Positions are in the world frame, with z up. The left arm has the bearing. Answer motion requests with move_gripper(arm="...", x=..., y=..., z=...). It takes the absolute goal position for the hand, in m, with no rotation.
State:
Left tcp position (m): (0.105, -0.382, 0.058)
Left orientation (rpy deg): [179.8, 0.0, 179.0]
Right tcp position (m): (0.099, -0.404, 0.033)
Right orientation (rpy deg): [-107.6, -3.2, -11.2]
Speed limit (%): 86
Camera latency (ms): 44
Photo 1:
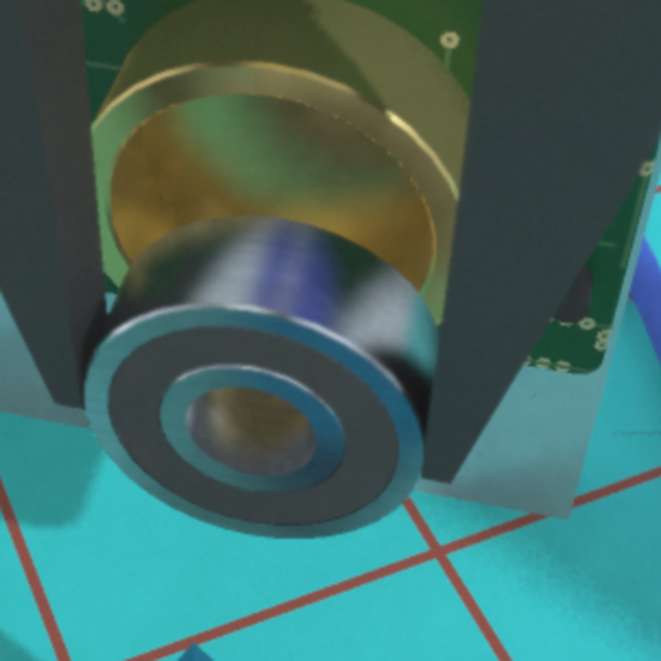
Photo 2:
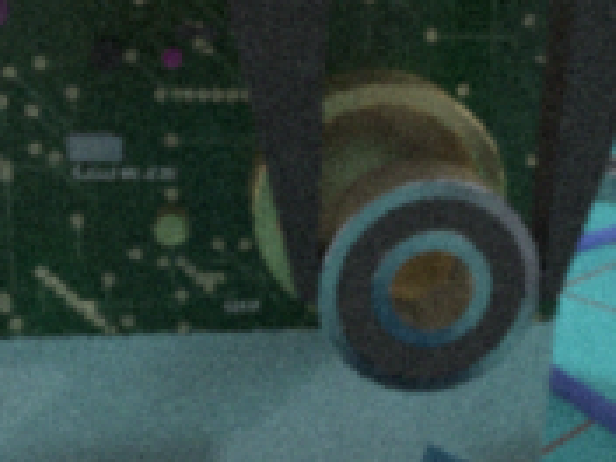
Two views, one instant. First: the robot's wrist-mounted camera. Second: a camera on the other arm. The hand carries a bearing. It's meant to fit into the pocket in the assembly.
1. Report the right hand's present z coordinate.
0.033
